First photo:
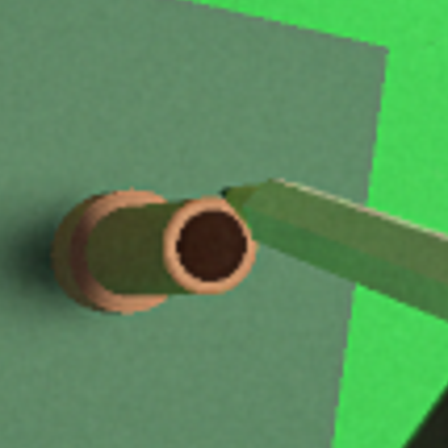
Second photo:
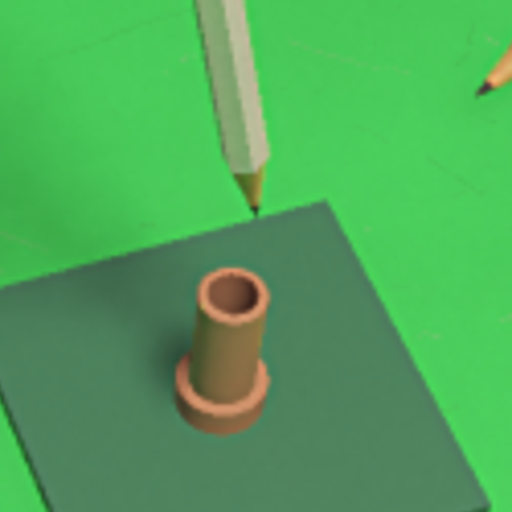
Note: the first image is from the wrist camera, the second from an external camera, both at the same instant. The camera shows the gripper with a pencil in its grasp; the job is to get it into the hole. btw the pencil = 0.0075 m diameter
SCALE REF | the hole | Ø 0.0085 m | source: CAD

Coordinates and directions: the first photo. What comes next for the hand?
Tilt the pencil's tail end 11° up in the image and 5° away from the camera, pivoting on its leading end. Shift the pencil 6.0 mm down in the image and 4.0 mm away from the camera. Then slide it straight in.
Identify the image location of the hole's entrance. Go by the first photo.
(212,245)
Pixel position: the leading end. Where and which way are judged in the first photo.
(223,191)
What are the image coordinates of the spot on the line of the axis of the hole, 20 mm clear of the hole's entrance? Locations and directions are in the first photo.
(295,240)
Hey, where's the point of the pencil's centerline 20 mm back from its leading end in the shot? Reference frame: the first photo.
(297,220)
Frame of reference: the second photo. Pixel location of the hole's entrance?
(233,294)
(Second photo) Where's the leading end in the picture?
(256,214)
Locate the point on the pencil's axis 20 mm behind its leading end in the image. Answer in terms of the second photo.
(241,134)
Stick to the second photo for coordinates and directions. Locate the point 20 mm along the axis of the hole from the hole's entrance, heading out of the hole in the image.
(244,213)
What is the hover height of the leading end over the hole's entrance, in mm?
12.0
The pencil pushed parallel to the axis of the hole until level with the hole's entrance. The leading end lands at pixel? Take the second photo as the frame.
(249,262)
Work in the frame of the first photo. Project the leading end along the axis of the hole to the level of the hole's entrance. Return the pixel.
(175,197)
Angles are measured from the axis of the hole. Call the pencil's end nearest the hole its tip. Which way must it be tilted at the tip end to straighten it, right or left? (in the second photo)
left
